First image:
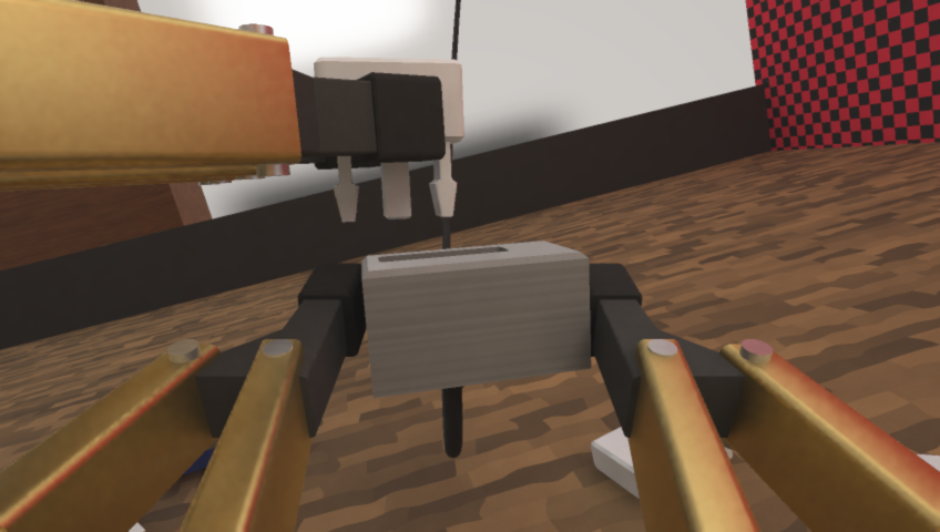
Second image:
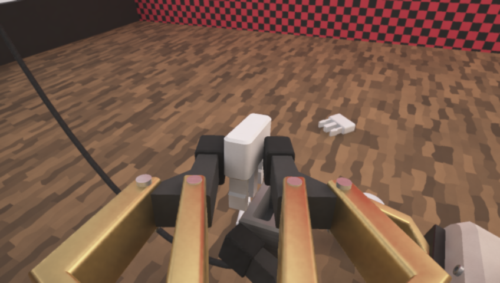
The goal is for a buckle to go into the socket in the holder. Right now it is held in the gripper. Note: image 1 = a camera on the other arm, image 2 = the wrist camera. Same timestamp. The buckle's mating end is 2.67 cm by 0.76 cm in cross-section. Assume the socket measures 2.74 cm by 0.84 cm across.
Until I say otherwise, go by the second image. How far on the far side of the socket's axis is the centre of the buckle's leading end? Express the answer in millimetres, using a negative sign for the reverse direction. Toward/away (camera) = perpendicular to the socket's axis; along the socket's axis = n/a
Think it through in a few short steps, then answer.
The second image: leading end at [247, 193], socket at [270, 201]
The first image: leading end at [397, 217], socket at [443, 254]
Let g be the gap along the axis, d the offset away from the second image's camera, and s the offset to the right in the second image
s ≈ -10.9 mm
In the second image it looks 2.5 mm out along the axis: 0.79 g + 0.62 d + 0.03 s = 2.5
In the first image it looks -9.7 mm across the axis (right is positive): 0.89 d + 0.46 s = -9.7
Solving: g = 7.7 mm, d = -5.3 mm
Answer: -5.3
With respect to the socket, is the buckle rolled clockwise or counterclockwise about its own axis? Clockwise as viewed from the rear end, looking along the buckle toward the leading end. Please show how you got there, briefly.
Across its leading end, its midline runs from [239, 191] to [255, 195]
Matched to the socket, that would run from [239, 191] to [254, 195]
So it's rolled about 2° counterclockwise
Answer: counterclockwise
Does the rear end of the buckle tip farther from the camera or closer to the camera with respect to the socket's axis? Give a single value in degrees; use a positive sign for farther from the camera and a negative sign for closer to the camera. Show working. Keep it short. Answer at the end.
Leading end at [247, 193]
30 mm back along its center line: [249, 132]
If it were straight, that would be at [248, 133]
The difference has a component of 0.6 px farther from the camera
At about 1.03 px/mm, that's 0.6 / 1.03 = 0.6 mm
Its rear end leans asin(0.6 / 30) = 1° that way, so its leading end points closer to the camera
Answer: 1
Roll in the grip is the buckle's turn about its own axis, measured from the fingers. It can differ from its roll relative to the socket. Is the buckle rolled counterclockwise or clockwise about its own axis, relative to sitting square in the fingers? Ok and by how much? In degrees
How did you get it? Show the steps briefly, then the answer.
Across its leading end, its midline runs from [239, 191] to [255, 195]
Square in the fingers, that would run from [238, 193] to [255, 193]
So it's rolled about 20° clockwise
Answer: clockwise, 20°
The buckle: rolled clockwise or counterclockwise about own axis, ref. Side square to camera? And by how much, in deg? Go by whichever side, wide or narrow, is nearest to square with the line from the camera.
clockwise, 19°
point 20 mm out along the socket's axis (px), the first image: [436, 158]
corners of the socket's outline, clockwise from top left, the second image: [270, 183], [286, 187], [269, 221], [251, 216]
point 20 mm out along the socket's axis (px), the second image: [272, 165]
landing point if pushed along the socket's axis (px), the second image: [246, 207]
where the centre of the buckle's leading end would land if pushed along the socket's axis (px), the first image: [400, 252]
